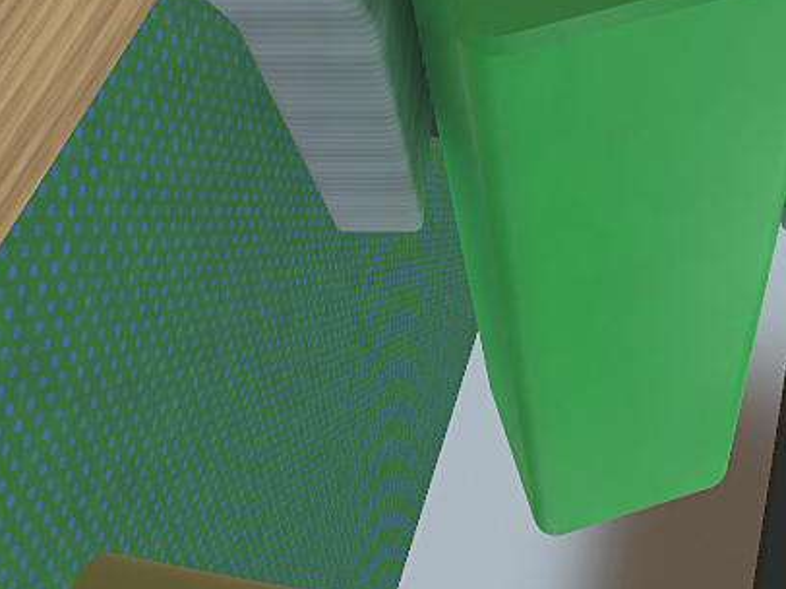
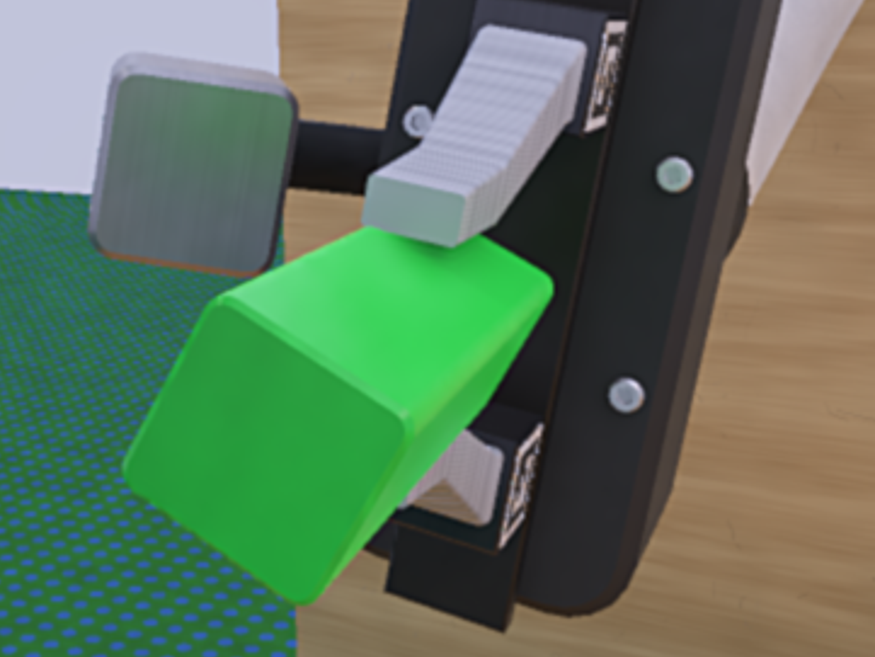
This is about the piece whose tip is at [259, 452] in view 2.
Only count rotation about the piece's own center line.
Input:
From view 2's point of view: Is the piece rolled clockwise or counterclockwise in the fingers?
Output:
Clockwise

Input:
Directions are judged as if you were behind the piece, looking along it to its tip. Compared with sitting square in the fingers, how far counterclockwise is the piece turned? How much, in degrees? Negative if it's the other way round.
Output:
19

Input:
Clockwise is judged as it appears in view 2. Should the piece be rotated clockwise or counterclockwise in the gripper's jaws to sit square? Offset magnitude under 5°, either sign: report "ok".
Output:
Counterclockwise

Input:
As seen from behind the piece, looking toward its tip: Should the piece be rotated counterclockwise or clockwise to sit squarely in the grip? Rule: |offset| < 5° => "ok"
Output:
Clockwise
